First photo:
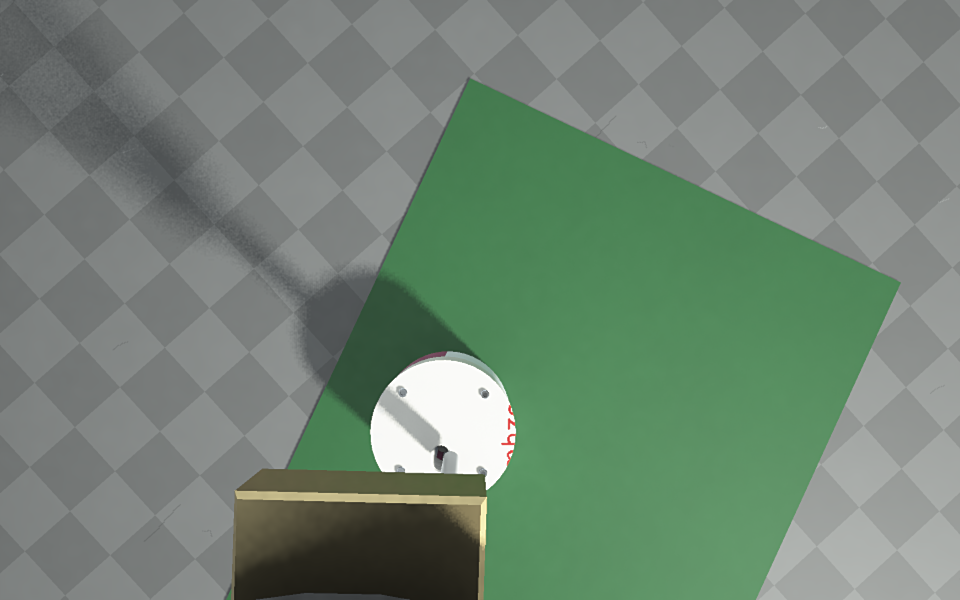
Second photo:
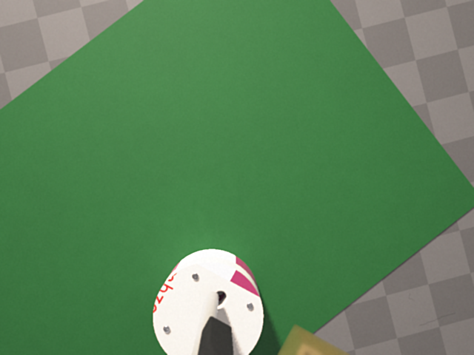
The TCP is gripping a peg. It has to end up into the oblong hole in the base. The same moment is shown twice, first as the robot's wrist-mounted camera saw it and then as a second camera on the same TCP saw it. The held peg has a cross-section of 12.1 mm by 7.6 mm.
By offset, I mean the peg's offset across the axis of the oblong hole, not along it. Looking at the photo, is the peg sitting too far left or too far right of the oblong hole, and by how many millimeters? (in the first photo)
Too far right, 5 mm

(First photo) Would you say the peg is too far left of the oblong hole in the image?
No

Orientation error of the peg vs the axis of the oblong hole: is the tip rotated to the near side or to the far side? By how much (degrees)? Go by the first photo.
0 deg
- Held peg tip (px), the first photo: (450, 463)
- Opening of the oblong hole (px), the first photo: (440, 458)
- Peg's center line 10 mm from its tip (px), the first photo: (449, 471)
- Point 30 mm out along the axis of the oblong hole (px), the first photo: (435, 483)
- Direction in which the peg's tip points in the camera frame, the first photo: [-0.02, 0.00, 1.00]
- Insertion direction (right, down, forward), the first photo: [-0.02, 0.00, 1.00]
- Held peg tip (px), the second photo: (210, 300)
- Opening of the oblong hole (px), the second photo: (218, 300)
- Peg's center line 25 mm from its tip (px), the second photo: (208, 317)
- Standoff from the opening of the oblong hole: 7 mm
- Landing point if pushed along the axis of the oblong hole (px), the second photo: (211, 296)
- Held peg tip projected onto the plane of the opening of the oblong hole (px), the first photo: (451, 458)

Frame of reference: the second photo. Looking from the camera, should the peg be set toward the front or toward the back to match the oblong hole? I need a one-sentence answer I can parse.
It should be set toward the back.

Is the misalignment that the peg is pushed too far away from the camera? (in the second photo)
No
